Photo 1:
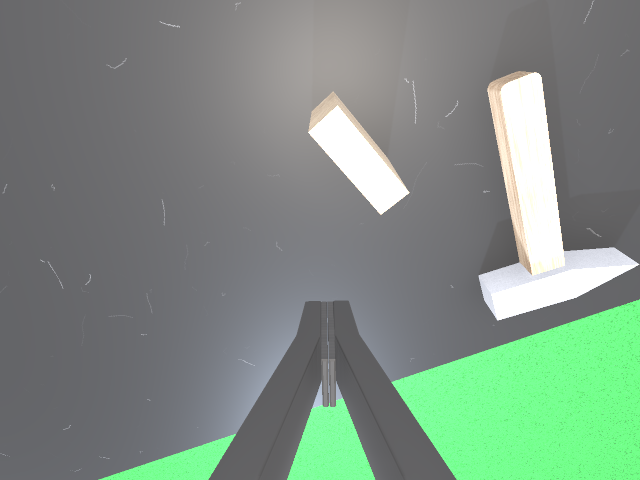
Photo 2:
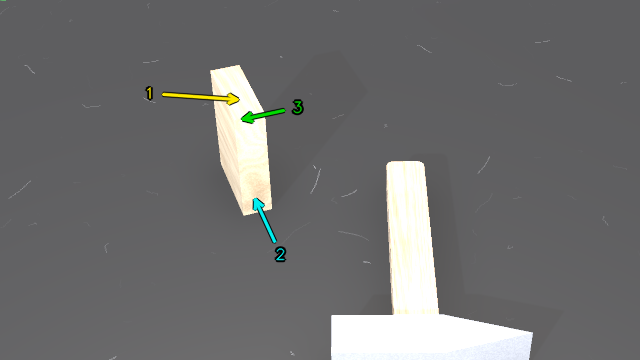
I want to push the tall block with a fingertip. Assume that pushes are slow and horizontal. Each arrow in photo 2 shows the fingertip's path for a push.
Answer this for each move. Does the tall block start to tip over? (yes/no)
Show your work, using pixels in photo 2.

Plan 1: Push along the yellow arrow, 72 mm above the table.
Center of mass: [241, 140]
Path: [163, 94] to [237, 99]
The push is 72 mm up, and the edge of the base is 12 mm past the center of mass.
Tipping takes table friction over about 0.2, and most tables have more.
Answer: yes
